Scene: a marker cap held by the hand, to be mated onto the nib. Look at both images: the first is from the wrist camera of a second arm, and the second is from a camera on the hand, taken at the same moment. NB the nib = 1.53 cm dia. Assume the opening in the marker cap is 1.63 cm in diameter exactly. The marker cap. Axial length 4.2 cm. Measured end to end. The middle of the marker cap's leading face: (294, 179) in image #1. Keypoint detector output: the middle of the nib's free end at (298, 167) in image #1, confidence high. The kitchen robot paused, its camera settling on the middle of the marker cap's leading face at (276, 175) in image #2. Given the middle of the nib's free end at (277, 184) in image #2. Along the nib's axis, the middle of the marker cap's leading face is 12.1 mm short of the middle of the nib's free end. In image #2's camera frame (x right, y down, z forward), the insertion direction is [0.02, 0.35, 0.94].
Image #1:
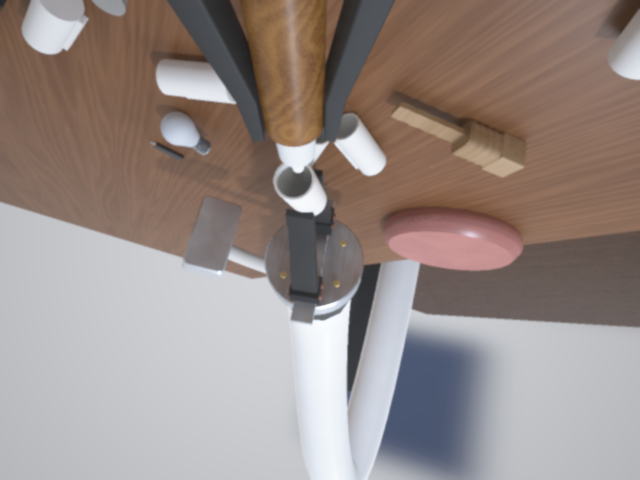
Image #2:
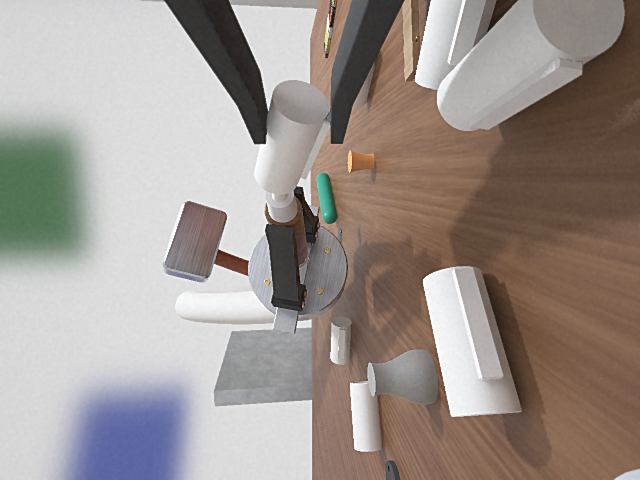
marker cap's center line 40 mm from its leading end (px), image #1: (309, 198)
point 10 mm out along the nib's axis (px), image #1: (299, 180)
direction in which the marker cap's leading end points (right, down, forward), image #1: [-0.15, -0.10, -0.98]
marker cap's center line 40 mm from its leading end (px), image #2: (299, 105)
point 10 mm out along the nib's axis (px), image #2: (274, 172)
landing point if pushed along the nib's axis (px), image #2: (280, 189)
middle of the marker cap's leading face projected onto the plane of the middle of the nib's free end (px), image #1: (292, 163)

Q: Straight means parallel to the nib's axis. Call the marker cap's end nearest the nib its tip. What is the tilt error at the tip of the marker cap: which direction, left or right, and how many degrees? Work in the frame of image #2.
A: Left, 18°

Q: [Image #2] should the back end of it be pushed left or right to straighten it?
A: left

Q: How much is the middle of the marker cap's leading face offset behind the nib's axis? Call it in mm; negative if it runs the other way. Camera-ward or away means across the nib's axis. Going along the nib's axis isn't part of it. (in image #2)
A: -3.0

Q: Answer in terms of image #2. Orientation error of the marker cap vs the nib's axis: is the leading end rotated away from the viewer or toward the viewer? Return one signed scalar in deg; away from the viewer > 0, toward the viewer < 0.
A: -1

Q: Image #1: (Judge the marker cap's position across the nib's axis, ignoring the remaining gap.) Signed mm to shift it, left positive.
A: -2.2 mm

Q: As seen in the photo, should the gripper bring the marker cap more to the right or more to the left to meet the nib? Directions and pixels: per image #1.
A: It should bring it more to the right.
